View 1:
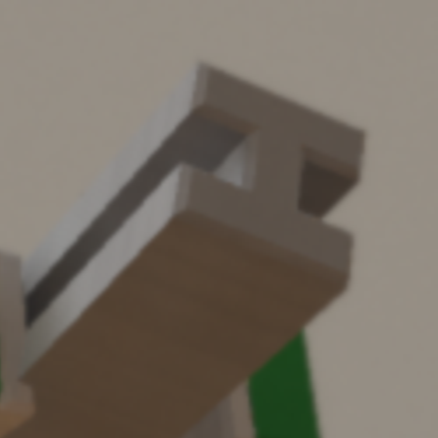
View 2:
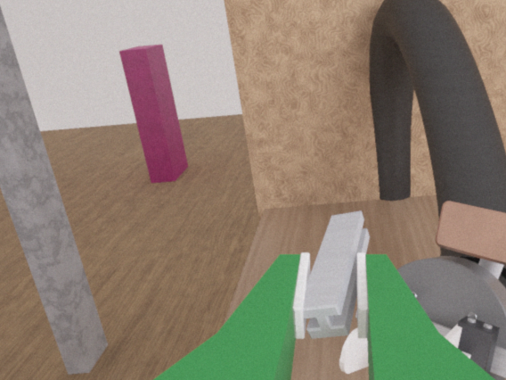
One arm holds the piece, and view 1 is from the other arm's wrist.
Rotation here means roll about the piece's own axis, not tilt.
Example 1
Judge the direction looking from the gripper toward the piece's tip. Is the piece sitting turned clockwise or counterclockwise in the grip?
Counterclockwise

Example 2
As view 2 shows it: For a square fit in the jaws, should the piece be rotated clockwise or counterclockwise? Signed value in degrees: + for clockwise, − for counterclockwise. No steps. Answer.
16.4

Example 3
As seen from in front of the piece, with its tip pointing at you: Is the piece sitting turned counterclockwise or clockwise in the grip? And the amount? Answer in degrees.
Clockwise, 16.4°
